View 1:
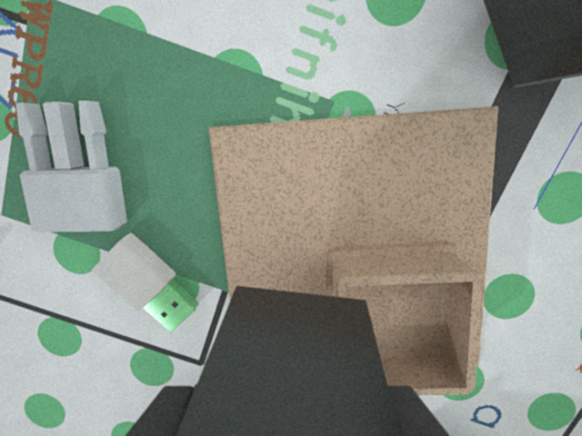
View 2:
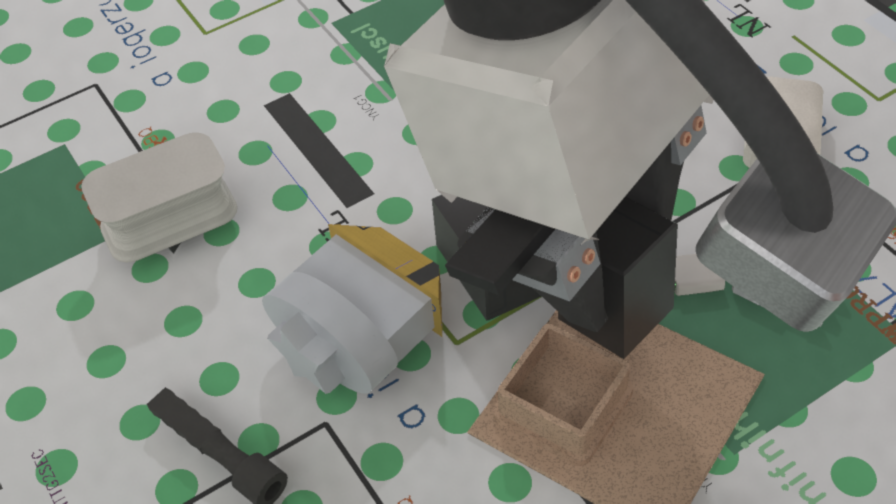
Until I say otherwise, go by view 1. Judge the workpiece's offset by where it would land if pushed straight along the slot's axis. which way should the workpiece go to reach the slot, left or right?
right
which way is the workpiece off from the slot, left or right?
left
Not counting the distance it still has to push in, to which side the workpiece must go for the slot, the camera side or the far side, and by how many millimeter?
To the far side, 9.5 mm.
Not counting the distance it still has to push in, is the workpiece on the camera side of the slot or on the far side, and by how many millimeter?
On the camera side, 9.5 mm.
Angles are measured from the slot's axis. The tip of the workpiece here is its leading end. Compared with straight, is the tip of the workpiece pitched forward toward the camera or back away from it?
The tip is pitched forward toward the camera.
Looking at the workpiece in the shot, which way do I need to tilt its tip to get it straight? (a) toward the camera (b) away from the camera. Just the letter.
b
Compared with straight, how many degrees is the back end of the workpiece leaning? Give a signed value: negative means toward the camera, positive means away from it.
+5°
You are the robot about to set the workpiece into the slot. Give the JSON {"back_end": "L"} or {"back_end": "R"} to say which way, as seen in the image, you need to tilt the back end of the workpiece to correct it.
{"back_end": "R"}
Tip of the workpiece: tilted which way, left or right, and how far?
2° to the right
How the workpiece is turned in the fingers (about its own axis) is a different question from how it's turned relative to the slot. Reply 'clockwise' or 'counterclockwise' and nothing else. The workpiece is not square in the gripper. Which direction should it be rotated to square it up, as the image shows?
counterclockwise
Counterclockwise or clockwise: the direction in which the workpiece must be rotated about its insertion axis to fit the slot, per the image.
counterclockwise
